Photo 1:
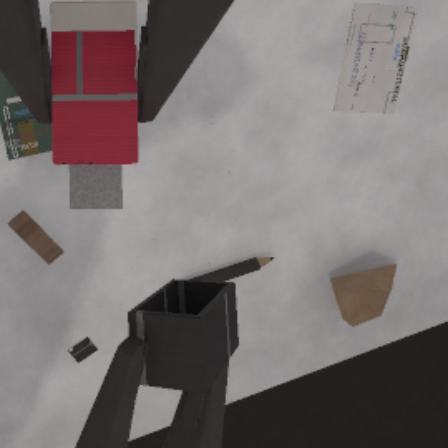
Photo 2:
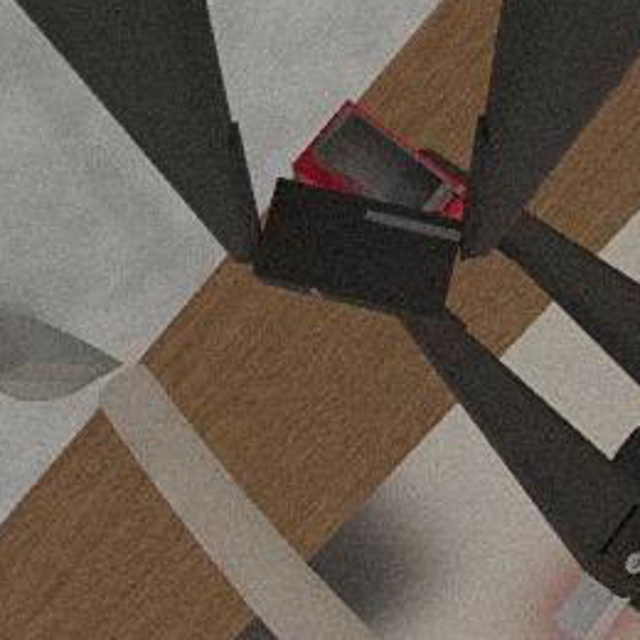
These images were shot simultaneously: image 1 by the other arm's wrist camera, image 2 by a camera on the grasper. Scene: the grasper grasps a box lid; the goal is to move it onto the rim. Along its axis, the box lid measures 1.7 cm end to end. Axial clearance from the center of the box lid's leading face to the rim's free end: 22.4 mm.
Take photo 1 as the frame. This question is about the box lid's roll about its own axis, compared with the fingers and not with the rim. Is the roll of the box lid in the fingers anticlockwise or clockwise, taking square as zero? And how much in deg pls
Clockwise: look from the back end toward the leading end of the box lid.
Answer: 15° clockwise
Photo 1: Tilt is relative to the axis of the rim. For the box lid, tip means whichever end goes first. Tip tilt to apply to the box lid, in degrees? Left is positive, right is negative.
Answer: -2°
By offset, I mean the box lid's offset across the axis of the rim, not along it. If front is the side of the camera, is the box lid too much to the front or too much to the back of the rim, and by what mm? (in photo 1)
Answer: Too much to the front, 10.7 mm.
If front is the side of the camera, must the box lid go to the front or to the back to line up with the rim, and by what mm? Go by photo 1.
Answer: To the back, 10.7 mm.
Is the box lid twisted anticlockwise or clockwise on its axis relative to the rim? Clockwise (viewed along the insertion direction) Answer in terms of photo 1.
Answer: anticlockwise
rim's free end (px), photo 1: x=96, y=201
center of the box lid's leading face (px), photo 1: x=185, y=295
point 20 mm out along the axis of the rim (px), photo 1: x=97, y=275
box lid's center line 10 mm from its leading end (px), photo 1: x=187, y=335
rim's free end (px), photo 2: x=381, y=165
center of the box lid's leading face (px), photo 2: x=360, y=259
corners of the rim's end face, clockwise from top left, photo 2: x=349, y=103, x=452, y=182, x=415, y=229, x=311, y=148
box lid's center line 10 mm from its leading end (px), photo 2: x=359, y=252
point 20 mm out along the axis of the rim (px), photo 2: x=383, y=138
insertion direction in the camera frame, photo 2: [0.03, 0.19, 0.98]
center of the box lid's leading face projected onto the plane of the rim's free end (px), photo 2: x=361, y=277
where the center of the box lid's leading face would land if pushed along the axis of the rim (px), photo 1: x=183, y=206
